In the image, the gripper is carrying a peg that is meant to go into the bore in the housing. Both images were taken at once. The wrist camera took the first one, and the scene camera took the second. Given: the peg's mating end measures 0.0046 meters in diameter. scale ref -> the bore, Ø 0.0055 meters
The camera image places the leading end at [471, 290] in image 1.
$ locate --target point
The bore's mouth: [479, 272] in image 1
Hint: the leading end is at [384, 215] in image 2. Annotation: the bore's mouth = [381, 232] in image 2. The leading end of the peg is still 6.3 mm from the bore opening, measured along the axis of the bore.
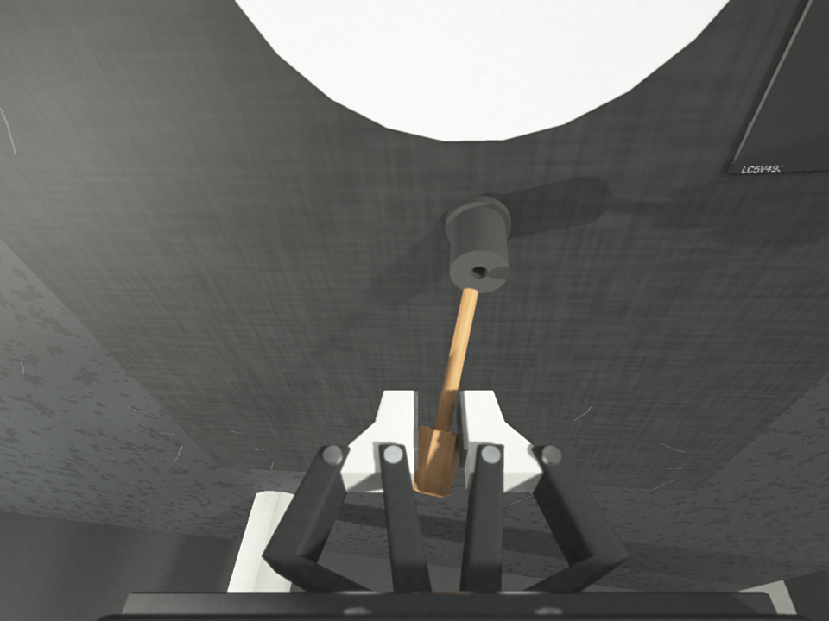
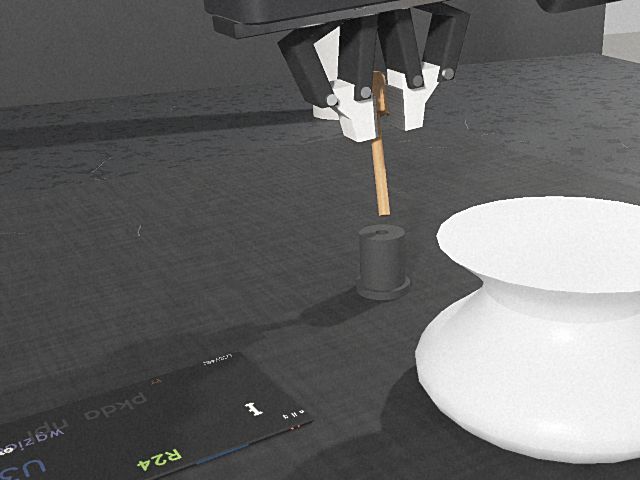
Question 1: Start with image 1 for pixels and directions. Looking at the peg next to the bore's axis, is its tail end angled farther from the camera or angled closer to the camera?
Farther
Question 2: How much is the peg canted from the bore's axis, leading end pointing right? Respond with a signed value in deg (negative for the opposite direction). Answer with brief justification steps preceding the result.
Leading end at [471, 290]
50 mm back along its center line: [436, 453]
If it were straight, that would be at [472, 440]
The difference has a component of 40.7 px left
At about 3.79 px/mm, that's 40.7 / 3.79 = 10.7 mm
Its tail end leans asin(10.7 / 50) = 12° that way, so its leading end points right
=> +12
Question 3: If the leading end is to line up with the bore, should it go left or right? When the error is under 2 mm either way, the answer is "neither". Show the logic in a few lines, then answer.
Leading end at [471, 290], bore at [479, 272]
Gap along the axis ≈ 6.3 mm
Pushed straight in, it lands at [470, 276]
Its miss has a component of 8.6 px left
Scale that way ≈ 3.15 px/mm
Offset = 8.6 / 3.15 = 2.7 mm
=> Right
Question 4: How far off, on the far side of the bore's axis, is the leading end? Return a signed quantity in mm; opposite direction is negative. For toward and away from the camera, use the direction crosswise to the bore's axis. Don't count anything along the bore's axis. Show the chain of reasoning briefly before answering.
Image 1: leading end at [471, 290], bore at [479, 272]
Image 2: leading end at [384, 215], bore at [381, 232]
Let g be the gap along the axis, d the offset away from image 1's camera, and s the offset to the right in image 1
s ≈ -2.7 mm
In image 1 it looks 5.6 mm out along the axis: 0.69 g + 0.72 d + 0.01 s = 5.6
In image 2 it looks 6.9 mm out along the axis: 0.94 g + 0.28 d - 0.2 s = 6.9
Solving: g = 6.2 mm, d = 1.9 mm
=> +1.9
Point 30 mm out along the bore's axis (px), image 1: [481, 348]
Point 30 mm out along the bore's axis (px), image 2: [380, 162]
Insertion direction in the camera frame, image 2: [0.04, 0.93, 0.36]
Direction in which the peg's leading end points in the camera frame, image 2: [0.09, 0.98, -0.15]
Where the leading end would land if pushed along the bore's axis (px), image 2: [384, 229]
